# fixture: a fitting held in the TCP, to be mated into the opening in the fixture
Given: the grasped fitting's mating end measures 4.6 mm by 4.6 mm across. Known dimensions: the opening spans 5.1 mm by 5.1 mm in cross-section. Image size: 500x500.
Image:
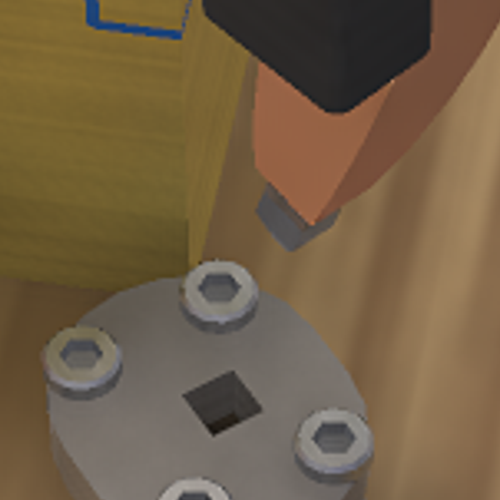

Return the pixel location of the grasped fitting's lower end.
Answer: [286, 235]
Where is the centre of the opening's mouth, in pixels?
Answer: [222, 402]
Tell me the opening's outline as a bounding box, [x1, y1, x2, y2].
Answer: [181, 369, 264, 436]
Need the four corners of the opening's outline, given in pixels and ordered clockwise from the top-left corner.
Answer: [181, 395], [233, 369], [264, 410], [212, 436]
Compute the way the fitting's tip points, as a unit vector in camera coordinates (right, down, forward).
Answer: [-0.26, 0.47, 0.84]
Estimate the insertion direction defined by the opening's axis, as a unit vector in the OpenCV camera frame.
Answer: [-0.02, 0.55, 0.84]
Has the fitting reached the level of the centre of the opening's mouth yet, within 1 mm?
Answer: No
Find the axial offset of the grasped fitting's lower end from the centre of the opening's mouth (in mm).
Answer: 19.1
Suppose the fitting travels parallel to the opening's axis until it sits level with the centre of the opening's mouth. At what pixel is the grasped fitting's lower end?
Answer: [287, 377]
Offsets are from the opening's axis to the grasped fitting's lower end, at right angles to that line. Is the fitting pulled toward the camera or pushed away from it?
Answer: pushed
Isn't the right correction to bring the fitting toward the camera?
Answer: Yes
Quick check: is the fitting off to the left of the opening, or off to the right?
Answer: It's off to the right.
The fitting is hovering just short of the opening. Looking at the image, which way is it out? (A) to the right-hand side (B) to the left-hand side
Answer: A
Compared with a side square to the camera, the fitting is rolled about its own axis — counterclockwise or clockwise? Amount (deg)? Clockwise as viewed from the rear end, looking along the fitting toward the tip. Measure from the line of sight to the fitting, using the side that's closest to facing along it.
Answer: 28 degrees clockwise
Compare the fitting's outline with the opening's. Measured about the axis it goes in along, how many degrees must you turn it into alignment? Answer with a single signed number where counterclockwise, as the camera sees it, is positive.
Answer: -12 degrees
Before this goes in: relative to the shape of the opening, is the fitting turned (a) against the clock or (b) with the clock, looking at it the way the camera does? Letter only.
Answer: a
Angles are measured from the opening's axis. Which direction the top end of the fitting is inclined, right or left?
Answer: It is inclined to the right.
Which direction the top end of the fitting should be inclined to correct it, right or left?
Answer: It should be inclined to the left.
